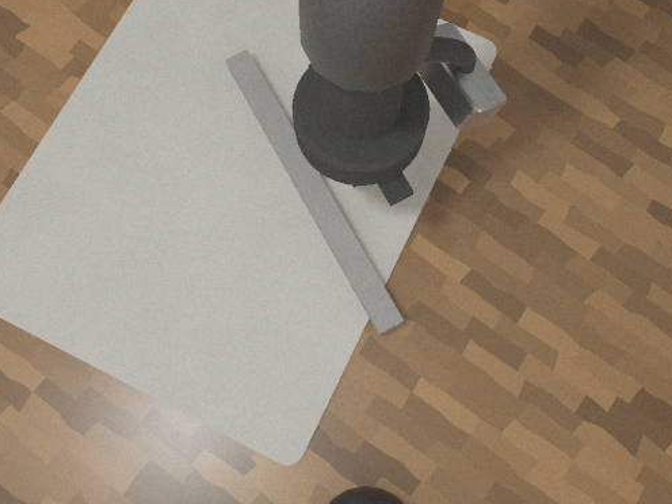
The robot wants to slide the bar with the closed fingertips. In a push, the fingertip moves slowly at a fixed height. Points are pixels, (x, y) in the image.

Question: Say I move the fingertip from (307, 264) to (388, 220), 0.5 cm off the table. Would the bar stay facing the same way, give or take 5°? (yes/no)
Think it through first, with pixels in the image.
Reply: In the image, it goes mostly right.
The center of mass is at (310, 186).
The push's line passes below the center of mass.
Pushing right, below the center of mass, turns it counterclockwise.
Answer: no
